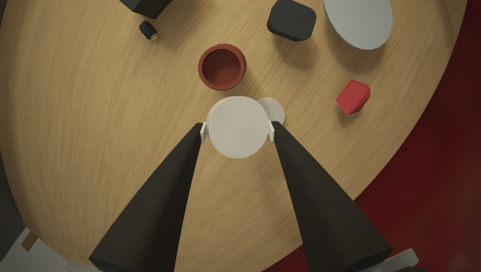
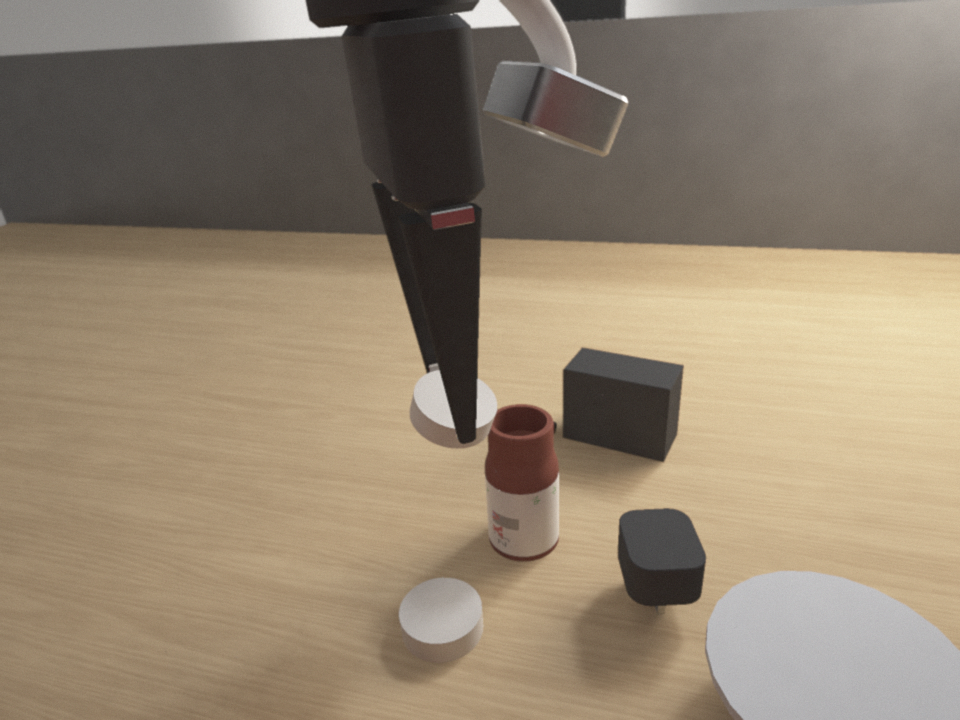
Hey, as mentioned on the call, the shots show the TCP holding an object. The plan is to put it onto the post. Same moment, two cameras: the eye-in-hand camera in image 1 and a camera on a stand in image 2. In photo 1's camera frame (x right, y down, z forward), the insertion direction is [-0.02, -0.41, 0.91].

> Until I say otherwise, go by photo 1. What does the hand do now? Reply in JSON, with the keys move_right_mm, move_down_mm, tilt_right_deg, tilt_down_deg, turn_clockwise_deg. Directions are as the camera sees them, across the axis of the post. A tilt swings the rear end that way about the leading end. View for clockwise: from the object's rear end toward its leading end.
{"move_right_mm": -9.8, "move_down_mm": -39.9, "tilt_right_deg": -16, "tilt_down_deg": 13, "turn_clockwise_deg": 0}
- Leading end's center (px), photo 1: (234,125)
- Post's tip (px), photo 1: (221,67)
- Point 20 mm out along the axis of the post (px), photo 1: (218,69)
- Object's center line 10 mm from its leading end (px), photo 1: (238,127)
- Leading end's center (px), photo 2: (450,417)
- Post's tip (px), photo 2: (519,420)
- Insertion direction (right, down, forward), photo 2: [0.06, 0.89, 0.46]
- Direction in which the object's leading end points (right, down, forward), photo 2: [-0.23, 0.75, 0.62]
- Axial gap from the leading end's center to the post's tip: 17.1 mm
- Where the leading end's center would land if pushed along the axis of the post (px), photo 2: (452,446)
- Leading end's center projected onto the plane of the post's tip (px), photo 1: (234,117)
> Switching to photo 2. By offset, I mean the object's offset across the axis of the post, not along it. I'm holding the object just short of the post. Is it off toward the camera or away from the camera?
It's off toward the camera.
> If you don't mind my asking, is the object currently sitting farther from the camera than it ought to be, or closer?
closer
